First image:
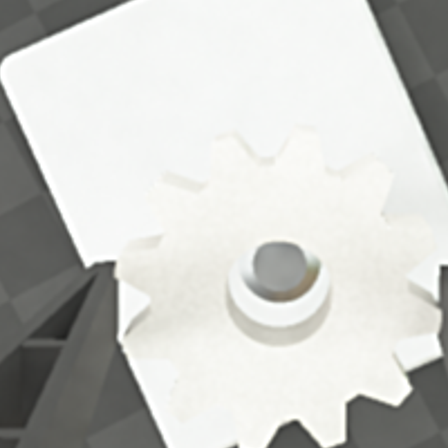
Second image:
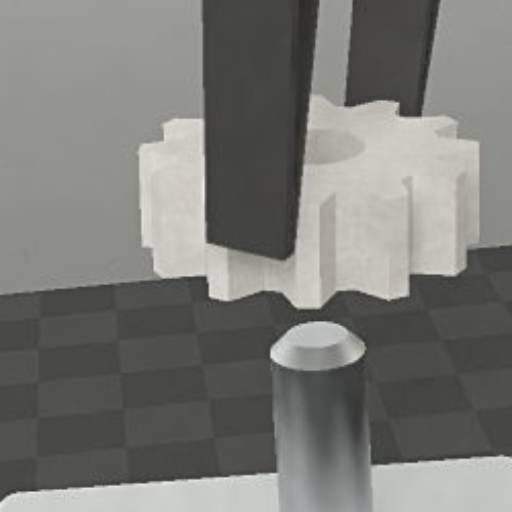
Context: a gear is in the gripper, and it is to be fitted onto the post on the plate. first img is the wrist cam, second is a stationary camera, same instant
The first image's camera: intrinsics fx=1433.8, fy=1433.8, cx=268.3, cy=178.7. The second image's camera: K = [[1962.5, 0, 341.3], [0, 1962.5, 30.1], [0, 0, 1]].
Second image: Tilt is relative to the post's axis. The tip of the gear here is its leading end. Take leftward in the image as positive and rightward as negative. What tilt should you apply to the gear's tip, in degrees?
-2.3°
